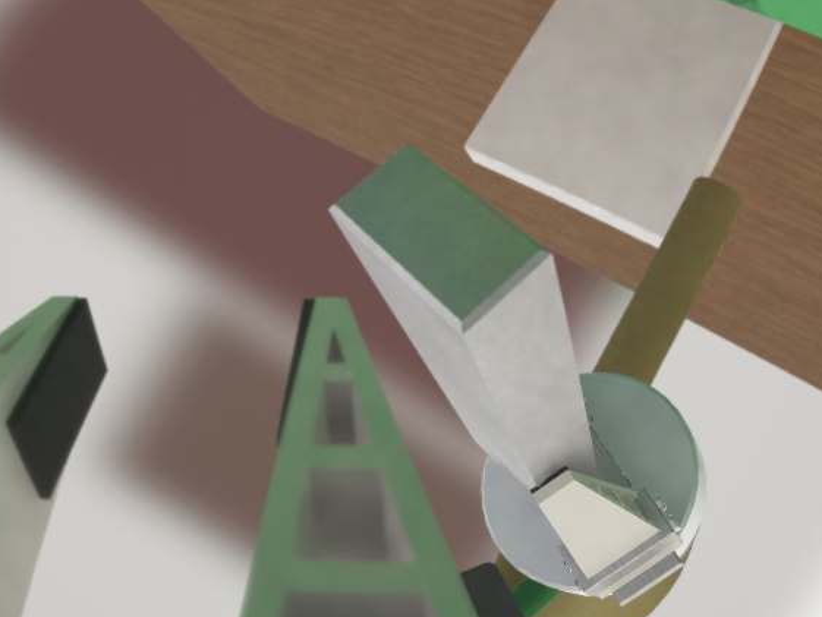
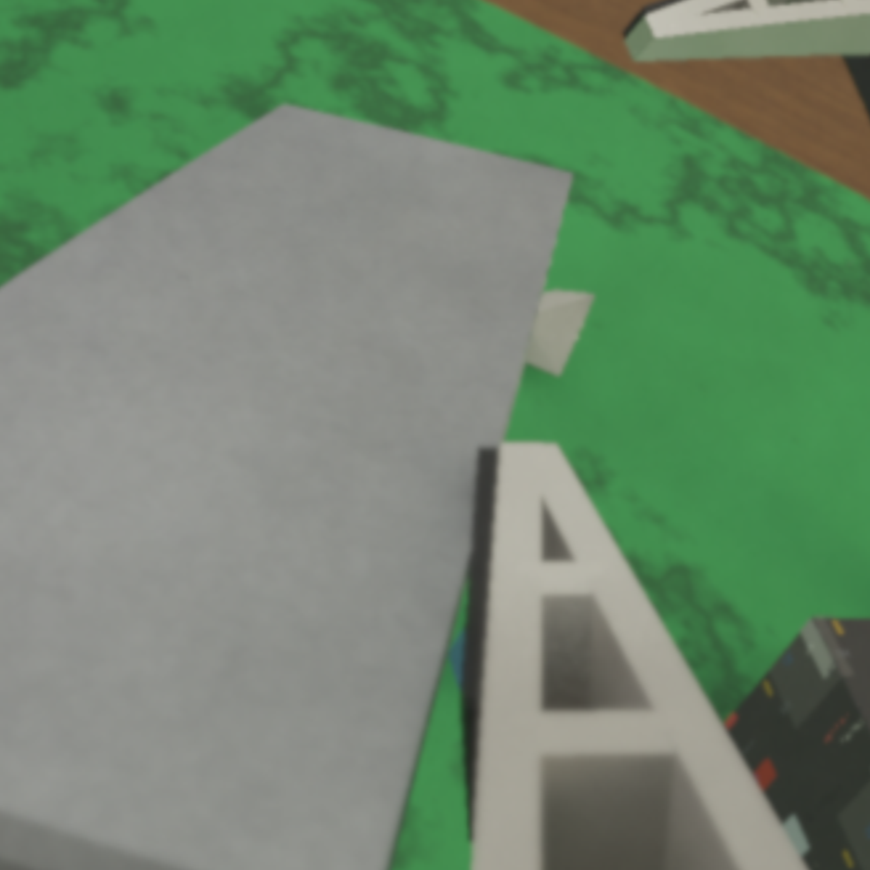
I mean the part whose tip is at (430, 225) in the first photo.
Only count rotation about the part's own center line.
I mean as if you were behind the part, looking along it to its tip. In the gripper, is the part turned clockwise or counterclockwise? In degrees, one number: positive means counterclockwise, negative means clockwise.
-14
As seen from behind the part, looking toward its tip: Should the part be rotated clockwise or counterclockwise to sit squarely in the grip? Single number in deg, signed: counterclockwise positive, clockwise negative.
14
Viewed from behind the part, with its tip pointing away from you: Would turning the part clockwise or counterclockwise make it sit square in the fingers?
counterclockwise
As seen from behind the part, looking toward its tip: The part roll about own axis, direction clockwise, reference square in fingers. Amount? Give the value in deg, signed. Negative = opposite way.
14
